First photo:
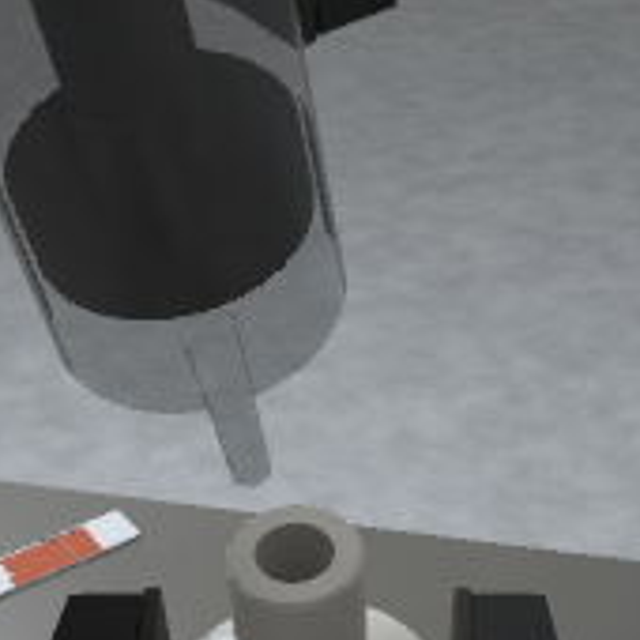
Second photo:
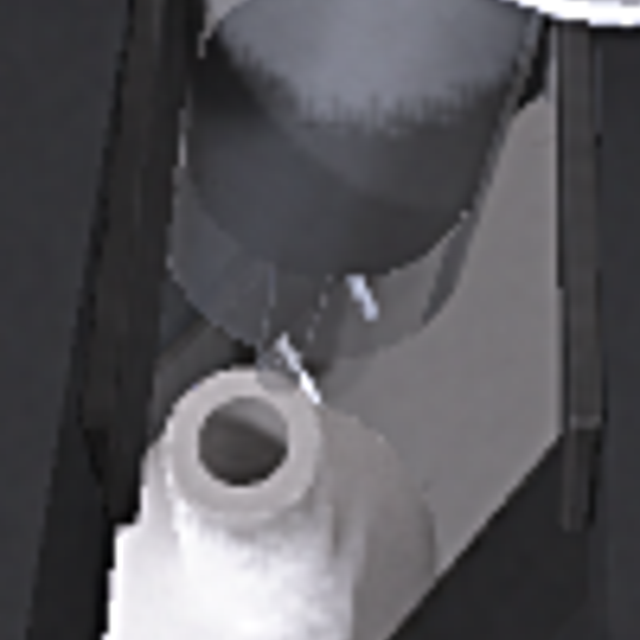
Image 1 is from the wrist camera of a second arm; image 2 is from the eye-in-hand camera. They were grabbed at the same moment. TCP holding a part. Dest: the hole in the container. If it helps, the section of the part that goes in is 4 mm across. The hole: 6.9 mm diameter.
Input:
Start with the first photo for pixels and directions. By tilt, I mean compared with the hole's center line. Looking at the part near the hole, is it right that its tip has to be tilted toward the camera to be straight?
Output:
Yes

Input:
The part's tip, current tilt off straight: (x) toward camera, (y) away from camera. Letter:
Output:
y

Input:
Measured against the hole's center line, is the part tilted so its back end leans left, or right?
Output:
Left

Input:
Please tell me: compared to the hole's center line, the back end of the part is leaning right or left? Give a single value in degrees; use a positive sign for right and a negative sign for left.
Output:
-7
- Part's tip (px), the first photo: (251, 470)
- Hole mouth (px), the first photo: (294, 552)
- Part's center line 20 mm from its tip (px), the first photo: (199, 300)
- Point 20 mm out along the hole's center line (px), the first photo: (280, 377)
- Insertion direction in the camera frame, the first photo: [0.01, 0.74, 0.68]
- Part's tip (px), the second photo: (277, 373)
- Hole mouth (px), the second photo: (243, 440)
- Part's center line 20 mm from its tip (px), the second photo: (314, 220)
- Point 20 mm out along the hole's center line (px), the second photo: (224, 313)
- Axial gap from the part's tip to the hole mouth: 12 mm
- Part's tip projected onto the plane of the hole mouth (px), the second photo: (286, 445)
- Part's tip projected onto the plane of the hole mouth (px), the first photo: (261, 567)

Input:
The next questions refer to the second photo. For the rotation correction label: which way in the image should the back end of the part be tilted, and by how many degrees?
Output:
Left, 10°
